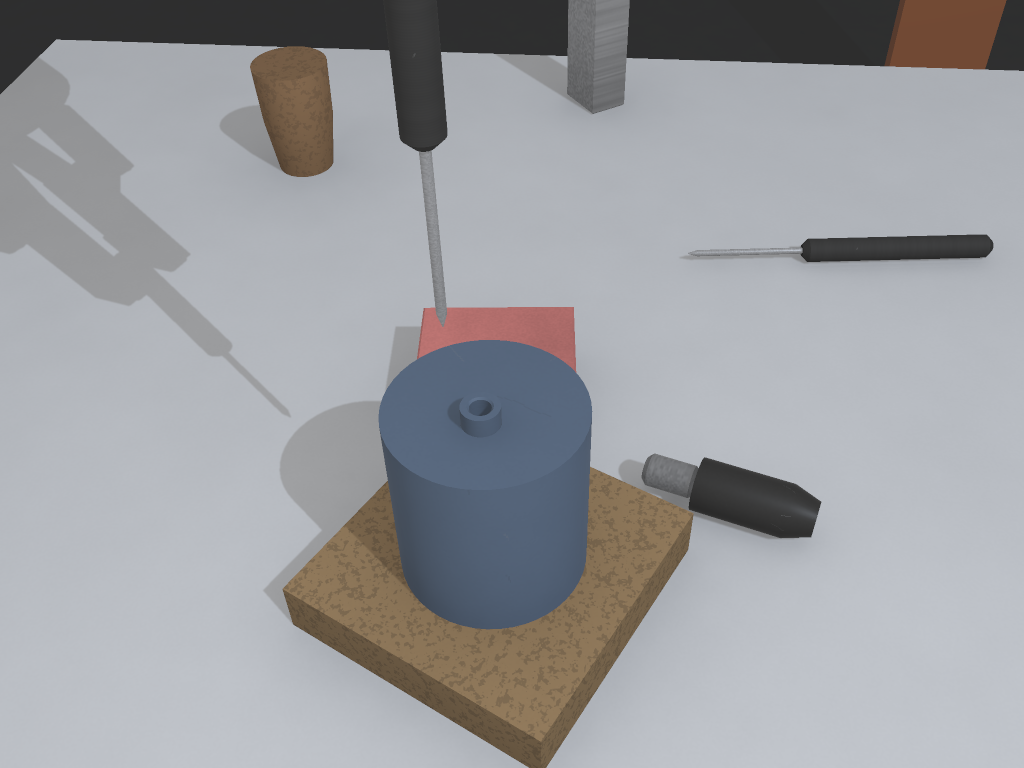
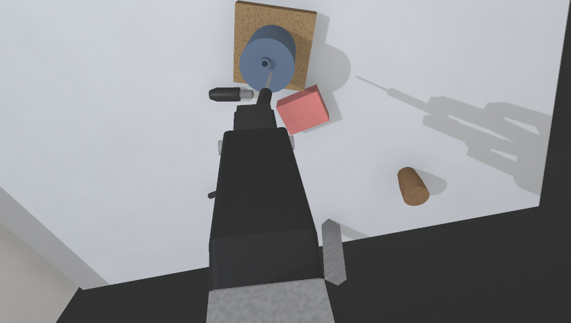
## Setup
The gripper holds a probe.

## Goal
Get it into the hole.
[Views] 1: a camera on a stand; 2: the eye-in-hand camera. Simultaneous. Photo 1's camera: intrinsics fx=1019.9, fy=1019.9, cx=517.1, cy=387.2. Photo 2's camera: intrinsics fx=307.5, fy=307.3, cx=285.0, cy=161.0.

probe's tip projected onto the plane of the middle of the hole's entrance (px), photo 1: (449, 398)
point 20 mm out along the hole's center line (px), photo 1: (475, 328)
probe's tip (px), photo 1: (442, 326)
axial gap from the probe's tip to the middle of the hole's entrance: 18.7 mm
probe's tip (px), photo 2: (271, 71)
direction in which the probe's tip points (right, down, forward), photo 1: [0.03, 0.73, 0.69]
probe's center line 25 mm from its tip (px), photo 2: (268, 84)
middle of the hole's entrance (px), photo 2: (264, 64)

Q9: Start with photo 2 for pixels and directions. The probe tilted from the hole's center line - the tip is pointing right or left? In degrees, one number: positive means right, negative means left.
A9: 0
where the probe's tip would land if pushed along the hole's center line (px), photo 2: (273, 63)
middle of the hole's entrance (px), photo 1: (480, 406)

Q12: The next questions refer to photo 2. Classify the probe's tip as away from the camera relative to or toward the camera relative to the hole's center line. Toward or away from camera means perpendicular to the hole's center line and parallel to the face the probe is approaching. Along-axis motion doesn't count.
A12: toward

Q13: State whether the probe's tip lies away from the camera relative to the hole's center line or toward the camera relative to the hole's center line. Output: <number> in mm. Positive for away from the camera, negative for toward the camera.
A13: -2.5
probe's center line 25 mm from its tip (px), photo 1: (431, 213)

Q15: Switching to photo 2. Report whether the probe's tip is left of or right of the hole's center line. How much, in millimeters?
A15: 6.2 mm right
